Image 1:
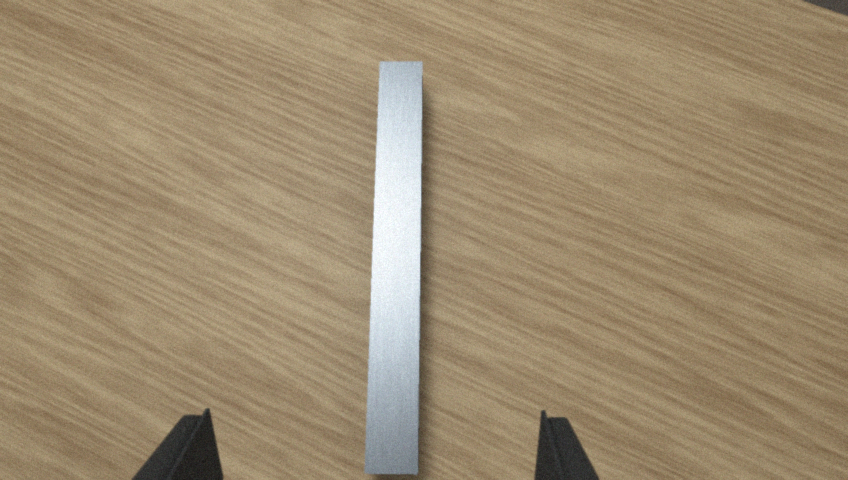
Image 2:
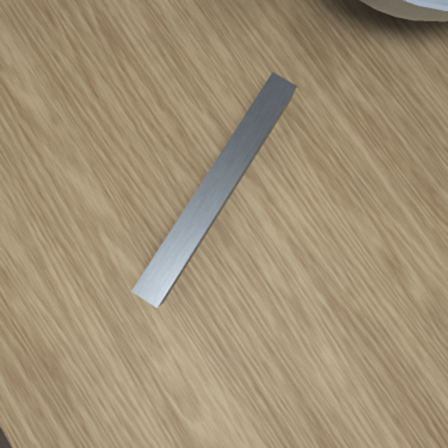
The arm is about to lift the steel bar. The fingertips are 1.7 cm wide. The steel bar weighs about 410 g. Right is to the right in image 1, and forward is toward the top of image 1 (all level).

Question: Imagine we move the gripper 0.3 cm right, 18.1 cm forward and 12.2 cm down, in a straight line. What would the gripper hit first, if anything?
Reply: The table
